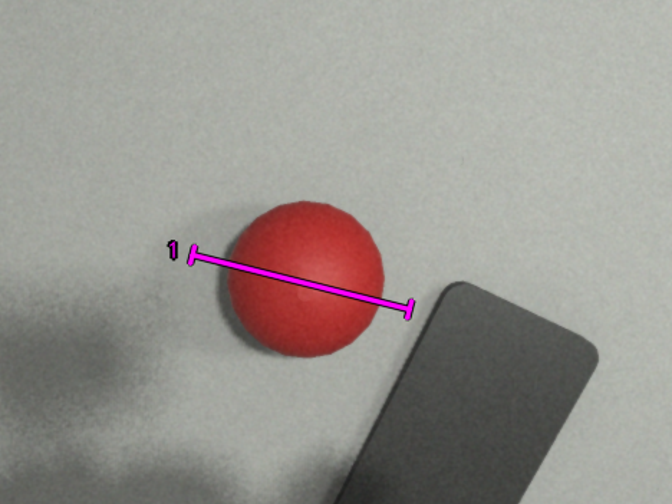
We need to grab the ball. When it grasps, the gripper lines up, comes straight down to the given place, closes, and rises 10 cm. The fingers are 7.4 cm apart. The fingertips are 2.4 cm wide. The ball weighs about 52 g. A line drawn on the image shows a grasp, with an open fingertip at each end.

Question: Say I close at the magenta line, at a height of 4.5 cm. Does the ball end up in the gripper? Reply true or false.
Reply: false
